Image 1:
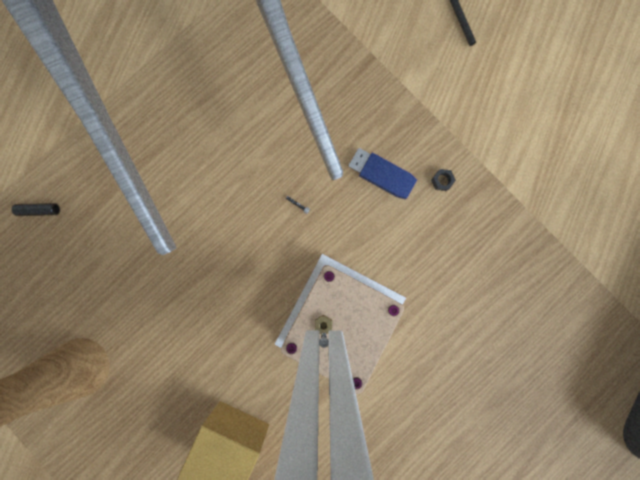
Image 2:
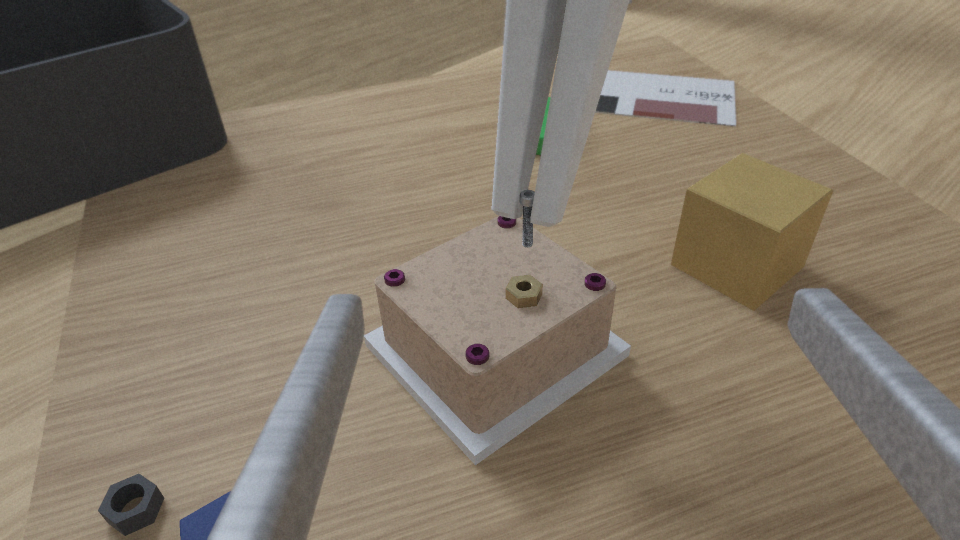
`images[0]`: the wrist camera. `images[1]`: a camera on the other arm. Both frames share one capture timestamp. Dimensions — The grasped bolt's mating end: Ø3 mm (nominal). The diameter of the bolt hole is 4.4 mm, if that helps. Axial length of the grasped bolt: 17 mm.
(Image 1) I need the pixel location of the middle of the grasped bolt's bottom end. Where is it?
(323, 335)

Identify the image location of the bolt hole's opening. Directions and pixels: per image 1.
(323, 325)

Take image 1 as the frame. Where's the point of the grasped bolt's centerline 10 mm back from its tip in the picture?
(323, 339)

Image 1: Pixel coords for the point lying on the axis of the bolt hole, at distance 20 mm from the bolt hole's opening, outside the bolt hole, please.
(323, 333)

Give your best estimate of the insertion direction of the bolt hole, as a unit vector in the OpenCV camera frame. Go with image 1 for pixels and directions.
[0.00, 0.06, 1.00]

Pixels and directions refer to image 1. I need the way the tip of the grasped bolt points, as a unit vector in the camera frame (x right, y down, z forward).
[0.00, 0.07, 1.00]

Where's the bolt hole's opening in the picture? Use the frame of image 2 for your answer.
(524, 285)

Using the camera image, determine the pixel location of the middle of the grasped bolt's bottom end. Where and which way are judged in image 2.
(527, 244)

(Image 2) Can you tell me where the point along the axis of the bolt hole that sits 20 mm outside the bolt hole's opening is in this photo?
(525, 231)

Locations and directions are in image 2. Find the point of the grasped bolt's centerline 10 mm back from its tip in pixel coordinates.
(528, 216)

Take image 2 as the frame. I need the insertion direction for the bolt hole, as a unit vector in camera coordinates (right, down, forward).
[0.03, 0.76, 0.65]

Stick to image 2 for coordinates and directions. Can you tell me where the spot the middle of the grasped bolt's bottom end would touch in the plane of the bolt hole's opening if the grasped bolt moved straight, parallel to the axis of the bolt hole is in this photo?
(526, 280)

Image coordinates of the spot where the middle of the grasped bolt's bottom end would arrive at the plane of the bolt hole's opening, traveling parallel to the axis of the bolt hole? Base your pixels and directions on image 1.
(323, 330)

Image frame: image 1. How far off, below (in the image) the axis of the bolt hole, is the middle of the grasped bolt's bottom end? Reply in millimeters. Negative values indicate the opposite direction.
+2.5

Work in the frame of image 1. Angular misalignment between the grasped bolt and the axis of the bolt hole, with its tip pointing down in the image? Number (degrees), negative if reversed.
+1

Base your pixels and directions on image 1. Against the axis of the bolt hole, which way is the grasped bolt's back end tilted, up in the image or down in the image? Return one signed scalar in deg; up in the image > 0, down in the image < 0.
+1

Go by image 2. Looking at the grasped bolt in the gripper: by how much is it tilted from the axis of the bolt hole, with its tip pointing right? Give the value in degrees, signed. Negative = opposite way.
0
